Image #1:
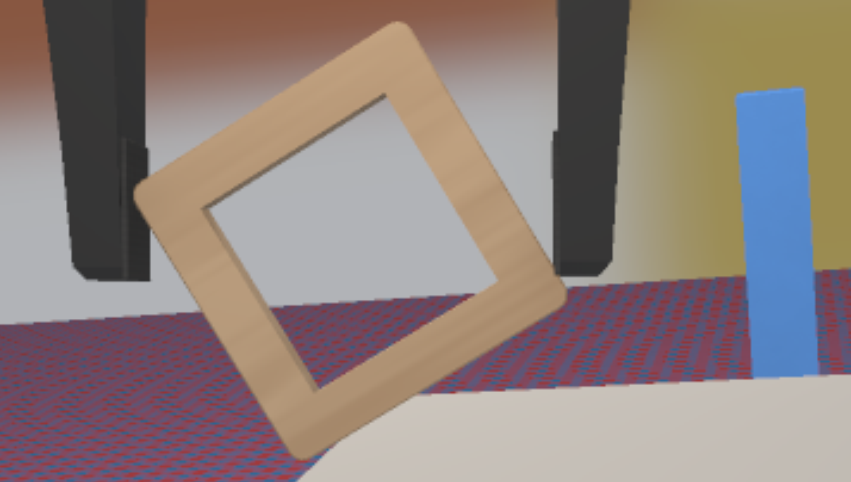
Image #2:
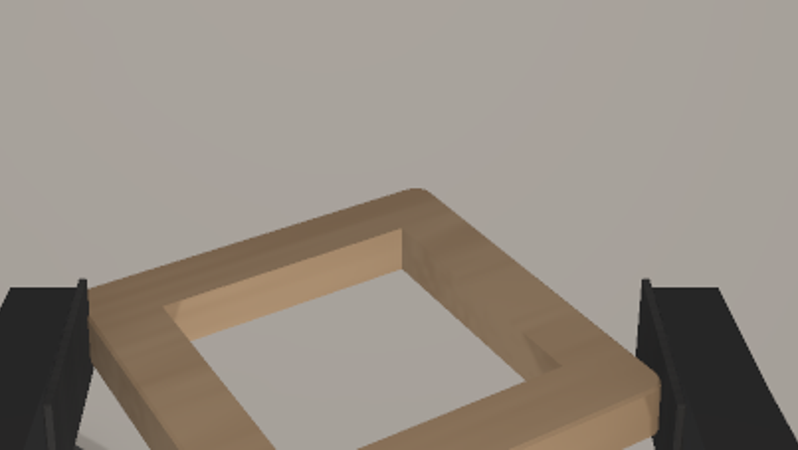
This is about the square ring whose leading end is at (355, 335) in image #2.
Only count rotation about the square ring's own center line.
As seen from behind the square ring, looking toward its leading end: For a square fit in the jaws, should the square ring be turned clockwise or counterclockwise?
counterclockwise
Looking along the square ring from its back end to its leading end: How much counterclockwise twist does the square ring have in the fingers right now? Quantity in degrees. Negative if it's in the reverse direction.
-31
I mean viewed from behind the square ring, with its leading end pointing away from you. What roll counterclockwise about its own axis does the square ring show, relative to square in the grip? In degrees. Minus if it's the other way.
-31
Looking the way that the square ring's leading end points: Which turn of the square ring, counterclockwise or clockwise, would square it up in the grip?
counterclockwise
